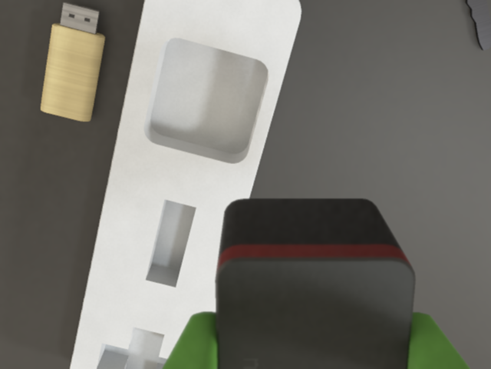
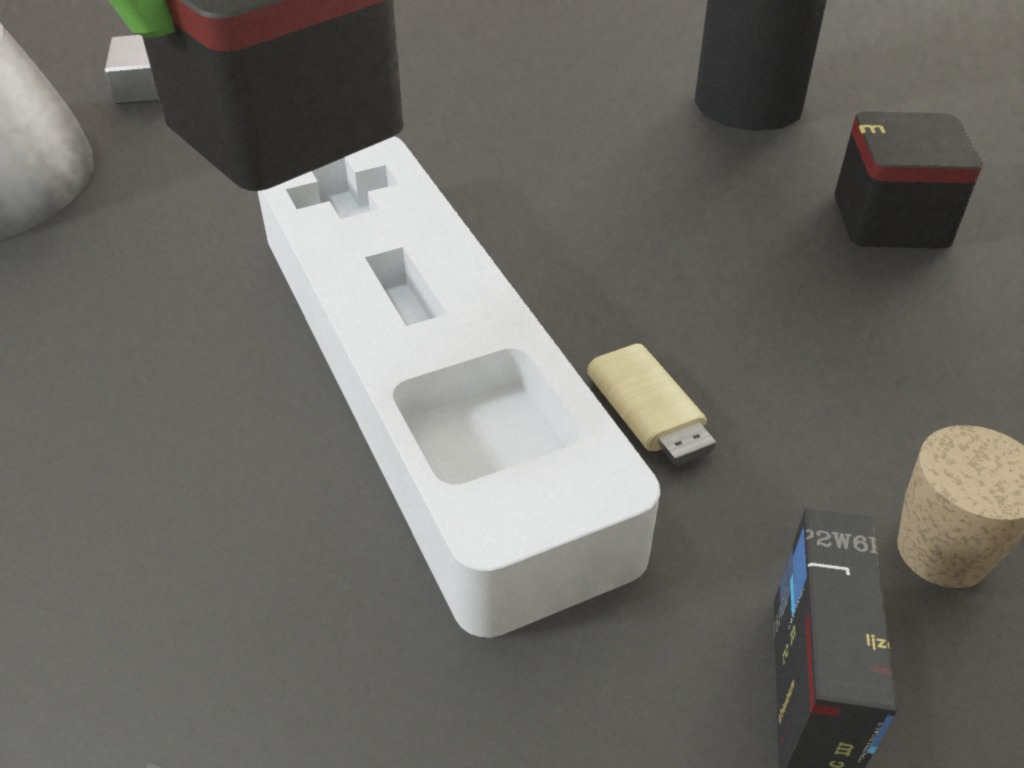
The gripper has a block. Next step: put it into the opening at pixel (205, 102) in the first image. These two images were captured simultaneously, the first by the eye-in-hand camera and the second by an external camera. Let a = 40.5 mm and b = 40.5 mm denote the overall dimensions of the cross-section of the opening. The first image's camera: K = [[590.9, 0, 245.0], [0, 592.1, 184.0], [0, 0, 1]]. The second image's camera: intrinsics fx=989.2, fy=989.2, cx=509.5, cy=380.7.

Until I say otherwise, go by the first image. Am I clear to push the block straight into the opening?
Not yet. Twist the block 15° clockwise, as seen from its back end. Shift the block 30.0 mm to the left and 26.2 mm toward the top of the picture. Then slide it straight in.
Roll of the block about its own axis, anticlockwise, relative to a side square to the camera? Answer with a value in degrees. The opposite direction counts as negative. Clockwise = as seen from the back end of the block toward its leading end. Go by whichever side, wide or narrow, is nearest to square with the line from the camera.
-10
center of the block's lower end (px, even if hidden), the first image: [299, 269]
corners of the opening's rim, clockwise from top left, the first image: [163, 33], [272, 63], [244, 167], [140, 140]
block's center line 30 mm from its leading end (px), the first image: [311, 335]
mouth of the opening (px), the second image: [484, 411]
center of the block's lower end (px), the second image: [284, 125]
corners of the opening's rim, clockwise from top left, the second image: [385, 386], [520, 343], [589, 439], [443, 491]
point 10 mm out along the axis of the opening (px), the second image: [484, 384]
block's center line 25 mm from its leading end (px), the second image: [263, 5]
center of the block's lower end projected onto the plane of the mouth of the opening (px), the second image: [333, 409]
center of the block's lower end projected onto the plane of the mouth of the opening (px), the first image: [284, 171]
